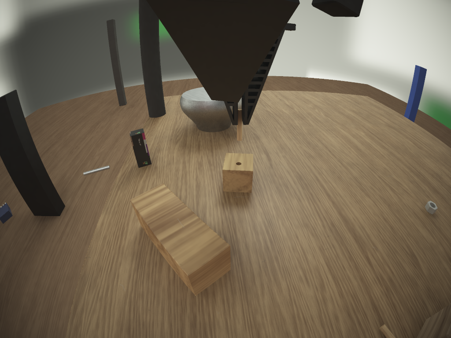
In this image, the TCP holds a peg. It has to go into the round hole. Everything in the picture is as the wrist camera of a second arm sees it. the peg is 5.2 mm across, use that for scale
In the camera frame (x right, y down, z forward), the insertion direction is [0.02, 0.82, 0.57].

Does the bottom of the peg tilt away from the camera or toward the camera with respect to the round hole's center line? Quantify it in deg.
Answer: toward, 7°

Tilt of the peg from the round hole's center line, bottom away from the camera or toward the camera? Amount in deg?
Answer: toward, 7°

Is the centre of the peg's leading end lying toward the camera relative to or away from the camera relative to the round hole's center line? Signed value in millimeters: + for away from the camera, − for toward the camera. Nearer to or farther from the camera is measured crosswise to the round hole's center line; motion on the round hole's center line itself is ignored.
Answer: -2.2

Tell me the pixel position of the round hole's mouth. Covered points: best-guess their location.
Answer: (238, 163)

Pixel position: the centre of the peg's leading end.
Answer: (239, 140)

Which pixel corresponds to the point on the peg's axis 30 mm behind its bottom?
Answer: (239, 110)

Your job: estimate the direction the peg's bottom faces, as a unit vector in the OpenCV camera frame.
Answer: [0.03, 0.88, 0.47]

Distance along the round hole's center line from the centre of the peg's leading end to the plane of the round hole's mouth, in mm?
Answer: 29.9 mm

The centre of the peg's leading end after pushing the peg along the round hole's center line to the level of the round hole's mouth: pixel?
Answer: (239, 164)
